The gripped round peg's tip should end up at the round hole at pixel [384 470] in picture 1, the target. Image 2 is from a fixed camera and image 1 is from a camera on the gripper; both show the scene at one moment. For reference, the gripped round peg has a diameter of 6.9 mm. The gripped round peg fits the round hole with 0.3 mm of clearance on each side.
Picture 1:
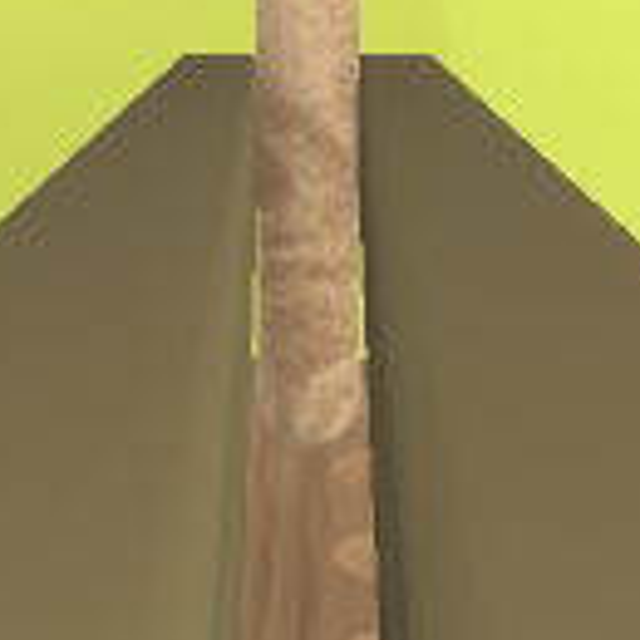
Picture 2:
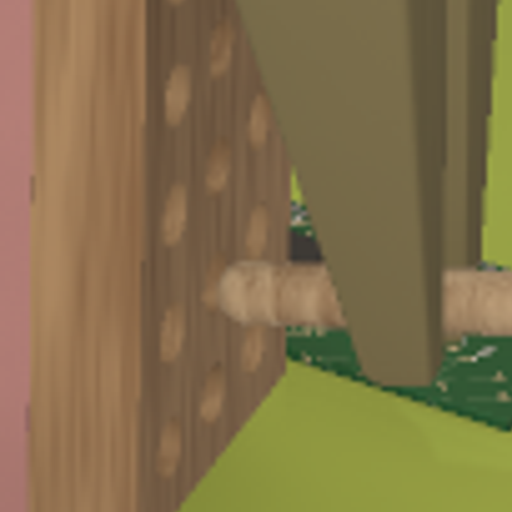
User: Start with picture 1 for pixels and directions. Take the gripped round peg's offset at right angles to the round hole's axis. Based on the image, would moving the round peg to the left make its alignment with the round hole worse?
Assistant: Yes
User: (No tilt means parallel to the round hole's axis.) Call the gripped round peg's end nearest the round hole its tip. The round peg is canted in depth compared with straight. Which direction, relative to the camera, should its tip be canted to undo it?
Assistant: Toward the camera
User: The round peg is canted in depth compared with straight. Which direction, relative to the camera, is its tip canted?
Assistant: Away from the camera
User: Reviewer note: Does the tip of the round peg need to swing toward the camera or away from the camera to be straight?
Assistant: The tip needs to swing 9° toward the camera.
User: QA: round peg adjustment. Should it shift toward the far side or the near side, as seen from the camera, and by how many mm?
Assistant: Far side, 3.4 mm
